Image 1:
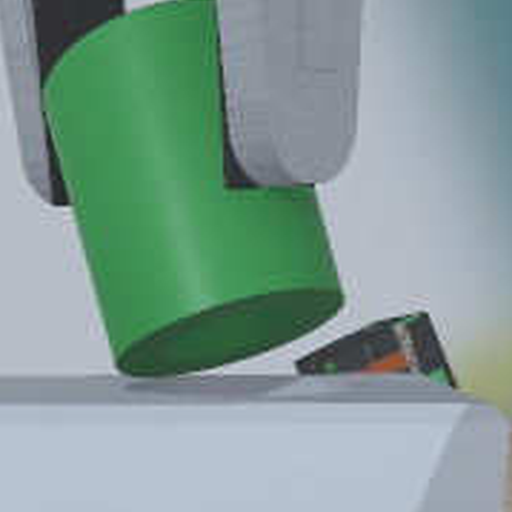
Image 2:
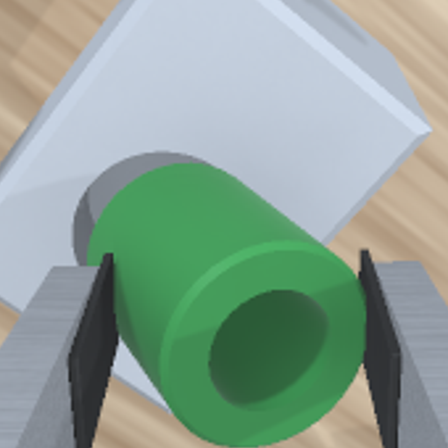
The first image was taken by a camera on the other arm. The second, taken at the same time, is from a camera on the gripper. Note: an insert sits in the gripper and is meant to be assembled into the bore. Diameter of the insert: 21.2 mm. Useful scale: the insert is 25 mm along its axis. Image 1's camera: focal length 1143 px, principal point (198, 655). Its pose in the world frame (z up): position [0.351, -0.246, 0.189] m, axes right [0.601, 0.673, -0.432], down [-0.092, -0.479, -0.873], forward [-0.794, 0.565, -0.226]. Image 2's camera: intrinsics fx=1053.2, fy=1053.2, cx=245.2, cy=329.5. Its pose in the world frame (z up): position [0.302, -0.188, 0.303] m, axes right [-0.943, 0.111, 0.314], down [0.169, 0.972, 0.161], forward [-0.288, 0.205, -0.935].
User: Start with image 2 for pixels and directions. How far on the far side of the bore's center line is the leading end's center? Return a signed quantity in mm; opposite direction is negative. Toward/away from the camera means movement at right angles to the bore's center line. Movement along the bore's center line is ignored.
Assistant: -0.4
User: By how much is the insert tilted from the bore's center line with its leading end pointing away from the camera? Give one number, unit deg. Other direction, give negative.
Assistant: 5
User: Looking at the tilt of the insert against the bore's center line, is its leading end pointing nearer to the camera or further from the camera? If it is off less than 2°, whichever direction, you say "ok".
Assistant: Further
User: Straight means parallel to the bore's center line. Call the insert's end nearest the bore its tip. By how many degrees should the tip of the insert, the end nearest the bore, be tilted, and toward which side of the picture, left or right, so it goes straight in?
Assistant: 22° to the right
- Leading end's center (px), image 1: (229, 336)
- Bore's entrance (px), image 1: (243, 385)
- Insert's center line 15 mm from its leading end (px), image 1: (185, 173)
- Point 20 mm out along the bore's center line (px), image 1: (245, 142)
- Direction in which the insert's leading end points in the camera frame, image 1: [0.27, 0.96, 0.01]
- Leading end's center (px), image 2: (179, 255)
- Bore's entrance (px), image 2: (165, 241)
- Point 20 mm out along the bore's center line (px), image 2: (153, 322)
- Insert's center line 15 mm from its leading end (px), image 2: (230, 309)
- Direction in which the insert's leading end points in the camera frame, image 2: [-0.39, -0.41, 0.82]
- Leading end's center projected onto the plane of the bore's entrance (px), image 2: (181, 240)
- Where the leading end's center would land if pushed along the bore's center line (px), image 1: (229, 384)
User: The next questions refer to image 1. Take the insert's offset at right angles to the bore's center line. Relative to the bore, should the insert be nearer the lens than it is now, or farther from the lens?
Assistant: Nearer
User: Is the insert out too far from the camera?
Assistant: Yes
